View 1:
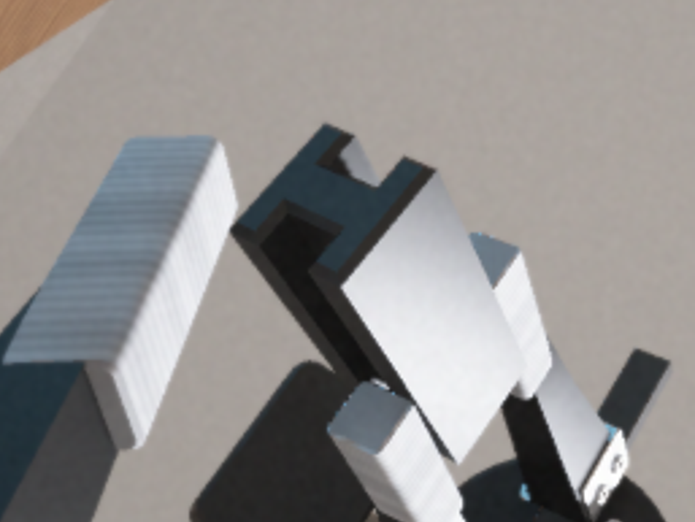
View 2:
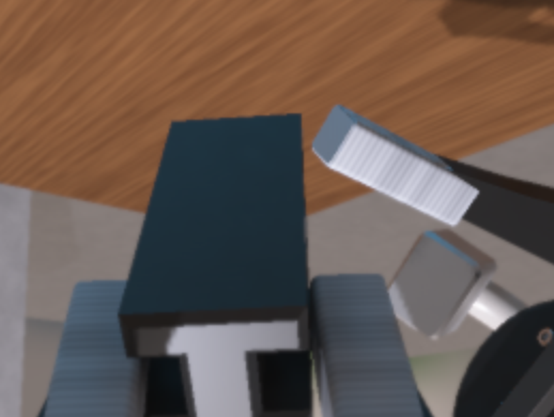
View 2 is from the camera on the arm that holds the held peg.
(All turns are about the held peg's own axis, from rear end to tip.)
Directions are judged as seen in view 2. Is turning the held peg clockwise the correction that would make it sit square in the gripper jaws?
yes

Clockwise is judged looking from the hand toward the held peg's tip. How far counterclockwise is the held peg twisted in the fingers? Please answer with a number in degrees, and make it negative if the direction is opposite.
4.1

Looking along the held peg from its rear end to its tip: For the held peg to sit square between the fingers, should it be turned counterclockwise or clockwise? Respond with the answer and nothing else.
clockwise
